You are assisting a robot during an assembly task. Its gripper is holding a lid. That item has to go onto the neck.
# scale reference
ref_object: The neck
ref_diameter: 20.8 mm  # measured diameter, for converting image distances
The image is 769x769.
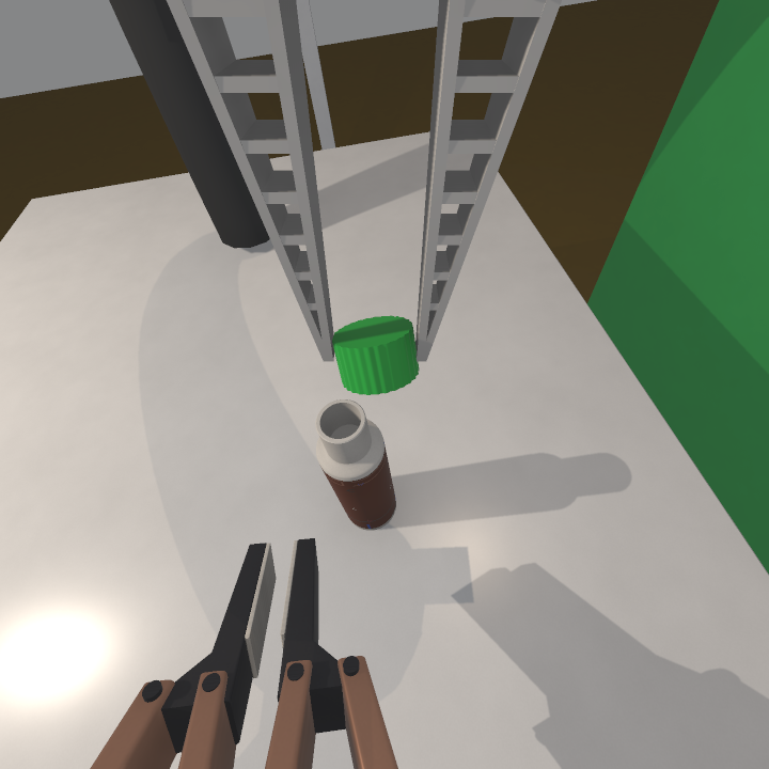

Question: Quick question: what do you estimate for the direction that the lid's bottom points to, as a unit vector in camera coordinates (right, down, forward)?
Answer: [0.17, 0.87, 0.46]
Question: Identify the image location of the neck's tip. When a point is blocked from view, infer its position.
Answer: [340, 420]
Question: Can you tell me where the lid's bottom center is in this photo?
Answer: [380, 374]
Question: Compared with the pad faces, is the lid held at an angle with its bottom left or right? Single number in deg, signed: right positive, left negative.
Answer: 10
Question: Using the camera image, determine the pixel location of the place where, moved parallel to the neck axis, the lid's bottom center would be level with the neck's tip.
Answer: [388, 422]
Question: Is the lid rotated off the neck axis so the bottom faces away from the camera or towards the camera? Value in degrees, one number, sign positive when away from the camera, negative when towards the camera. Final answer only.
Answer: -26
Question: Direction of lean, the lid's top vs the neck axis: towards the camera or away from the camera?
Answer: away
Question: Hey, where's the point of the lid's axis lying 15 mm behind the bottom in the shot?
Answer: [372, 333]
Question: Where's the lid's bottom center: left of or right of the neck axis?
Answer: right
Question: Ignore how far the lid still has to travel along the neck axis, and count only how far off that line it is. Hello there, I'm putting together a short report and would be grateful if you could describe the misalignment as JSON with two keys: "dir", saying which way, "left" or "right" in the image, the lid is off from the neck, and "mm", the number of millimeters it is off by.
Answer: {"dir": "right", "mm": 18.5}
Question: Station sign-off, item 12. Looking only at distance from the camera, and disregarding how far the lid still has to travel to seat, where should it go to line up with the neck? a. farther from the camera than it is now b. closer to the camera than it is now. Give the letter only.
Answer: a
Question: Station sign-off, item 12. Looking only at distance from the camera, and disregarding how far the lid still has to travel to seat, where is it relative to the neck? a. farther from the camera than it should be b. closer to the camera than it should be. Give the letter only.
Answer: b
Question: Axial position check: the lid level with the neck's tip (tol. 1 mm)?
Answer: no
